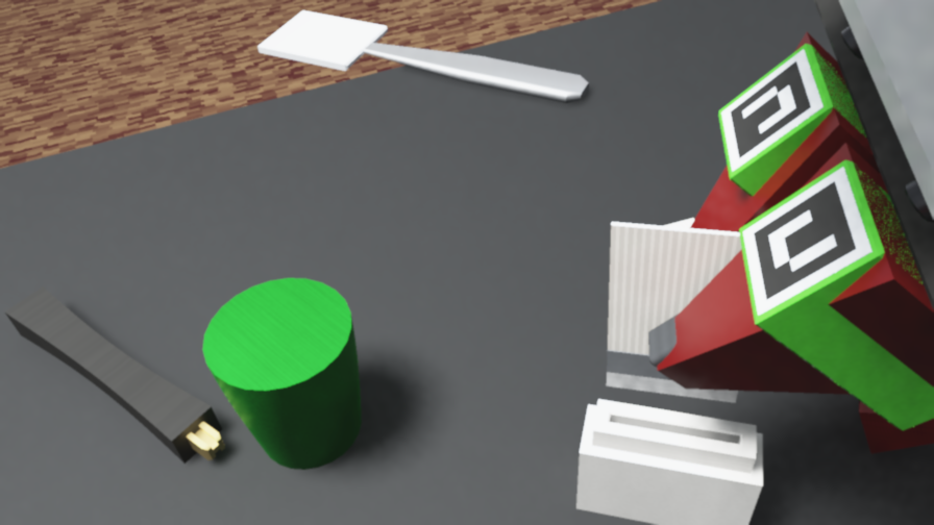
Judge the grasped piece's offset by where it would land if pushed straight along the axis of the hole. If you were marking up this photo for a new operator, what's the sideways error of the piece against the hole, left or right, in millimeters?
Left, 2 mm
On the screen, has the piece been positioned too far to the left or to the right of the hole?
It has been positioned too far to the left.
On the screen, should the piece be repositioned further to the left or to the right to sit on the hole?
It should be repositioned further to the right.
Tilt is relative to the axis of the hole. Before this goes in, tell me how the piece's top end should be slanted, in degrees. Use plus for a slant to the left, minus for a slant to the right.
-2°
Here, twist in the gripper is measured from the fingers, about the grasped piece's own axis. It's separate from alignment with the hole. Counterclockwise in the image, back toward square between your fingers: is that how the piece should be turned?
Yes
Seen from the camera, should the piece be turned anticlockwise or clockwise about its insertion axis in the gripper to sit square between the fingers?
Anticlockwise
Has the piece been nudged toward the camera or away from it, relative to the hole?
Away from it
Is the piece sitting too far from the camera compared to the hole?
Yes
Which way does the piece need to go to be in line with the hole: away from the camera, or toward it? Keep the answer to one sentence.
It needs to go toward the camera.
